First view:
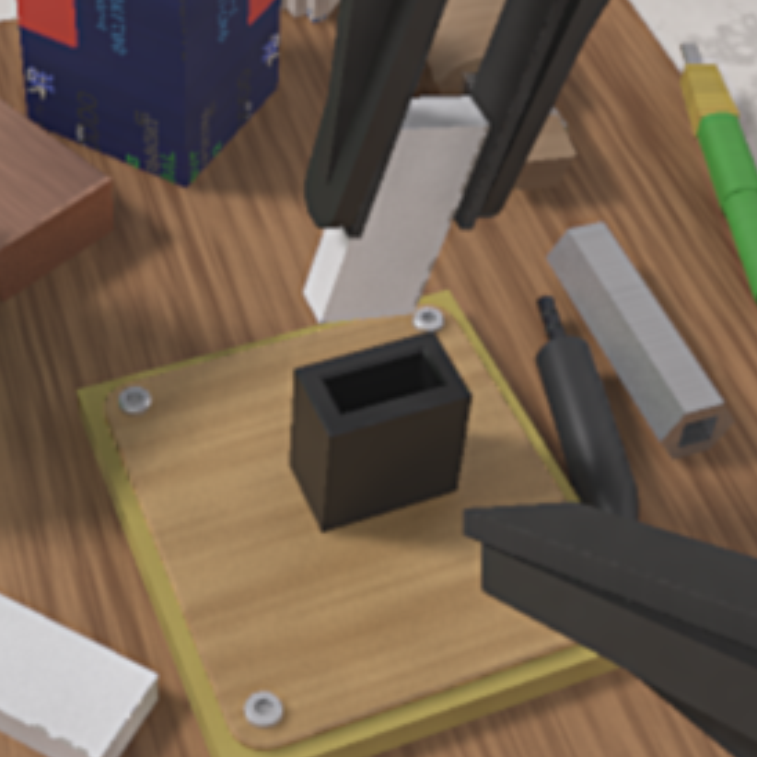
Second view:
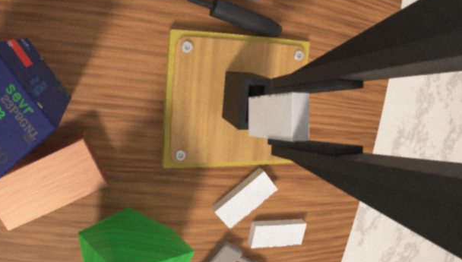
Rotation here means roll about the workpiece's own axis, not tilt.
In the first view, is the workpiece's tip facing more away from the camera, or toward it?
away
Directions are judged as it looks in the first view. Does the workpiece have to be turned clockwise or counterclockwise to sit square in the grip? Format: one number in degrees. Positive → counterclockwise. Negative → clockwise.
0.0
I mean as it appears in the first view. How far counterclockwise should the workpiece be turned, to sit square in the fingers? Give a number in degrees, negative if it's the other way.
0.0
